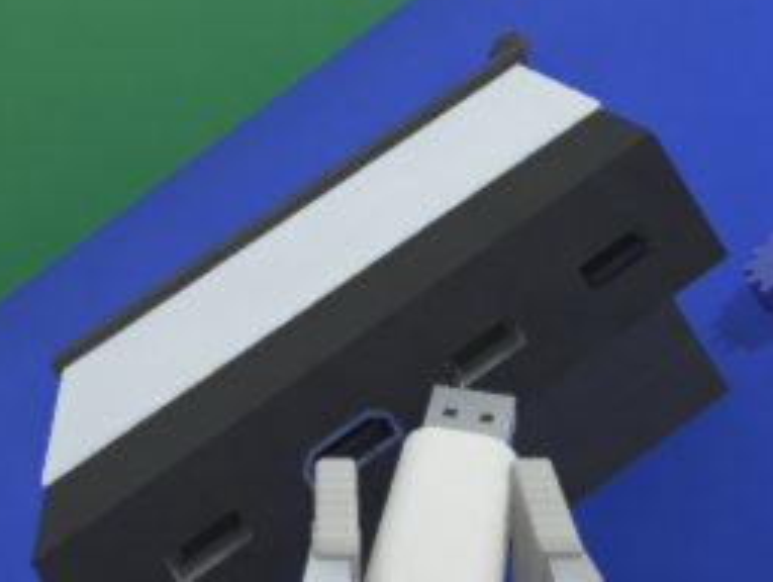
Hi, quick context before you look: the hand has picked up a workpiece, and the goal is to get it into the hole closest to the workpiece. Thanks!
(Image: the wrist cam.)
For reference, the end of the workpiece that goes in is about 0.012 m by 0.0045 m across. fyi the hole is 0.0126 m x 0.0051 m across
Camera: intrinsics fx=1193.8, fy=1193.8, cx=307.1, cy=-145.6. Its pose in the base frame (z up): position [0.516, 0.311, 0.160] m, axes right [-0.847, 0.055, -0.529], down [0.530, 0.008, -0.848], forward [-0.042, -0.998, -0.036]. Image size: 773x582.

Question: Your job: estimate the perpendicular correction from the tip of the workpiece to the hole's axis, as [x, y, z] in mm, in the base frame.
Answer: [-5.6, -0.5, 2.1]
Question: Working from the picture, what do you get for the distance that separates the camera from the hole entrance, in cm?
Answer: 20.2 cm
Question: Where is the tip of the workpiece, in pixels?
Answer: [474, 403]
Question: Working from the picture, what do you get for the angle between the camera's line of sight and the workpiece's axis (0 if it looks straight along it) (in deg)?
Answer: 39°
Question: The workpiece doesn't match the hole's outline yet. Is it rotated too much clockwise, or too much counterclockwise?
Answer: It's rotated too much clockwise.
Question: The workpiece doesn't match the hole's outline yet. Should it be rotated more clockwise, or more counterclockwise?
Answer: It should be rotated more counterclockwise.
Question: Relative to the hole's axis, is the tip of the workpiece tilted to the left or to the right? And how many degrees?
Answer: right, 23°
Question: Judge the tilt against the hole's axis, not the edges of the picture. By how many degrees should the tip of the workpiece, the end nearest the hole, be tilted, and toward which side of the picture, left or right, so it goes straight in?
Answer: 23° to the left
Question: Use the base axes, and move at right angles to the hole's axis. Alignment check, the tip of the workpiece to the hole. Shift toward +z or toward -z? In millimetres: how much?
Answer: +z, 2.1 mm
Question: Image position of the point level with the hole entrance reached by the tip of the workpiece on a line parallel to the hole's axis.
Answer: [462, 384]
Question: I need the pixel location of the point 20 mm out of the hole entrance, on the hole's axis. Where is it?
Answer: [525, 406]
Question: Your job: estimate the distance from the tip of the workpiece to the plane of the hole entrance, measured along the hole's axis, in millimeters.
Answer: 6.8 mm
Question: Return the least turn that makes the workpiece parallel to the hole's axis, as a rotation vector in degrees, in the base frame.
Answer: [1, 0, 28]
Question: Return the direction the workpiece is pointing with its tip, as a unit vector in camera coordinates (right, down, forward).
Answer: [0.28, -0.23, 0.93]
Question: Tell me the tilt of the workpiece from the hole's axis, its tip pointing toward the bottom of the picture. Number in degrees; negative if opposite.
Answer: -15
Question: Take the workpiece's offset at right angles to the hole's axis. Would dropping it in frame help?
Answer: No
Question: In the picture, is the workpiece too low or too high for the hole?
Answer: It's too low in the picture.
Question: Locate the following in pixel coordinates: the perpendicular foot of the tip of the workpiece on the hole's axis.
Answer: [498, 368]
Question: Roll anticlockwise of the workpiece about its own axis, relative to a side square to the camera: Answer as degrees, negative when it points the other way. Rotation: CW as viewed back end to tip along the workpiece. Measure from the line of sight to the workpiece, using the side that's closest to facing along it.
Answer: +12
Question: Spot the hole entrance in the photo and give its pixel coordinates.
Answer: [485, 351]
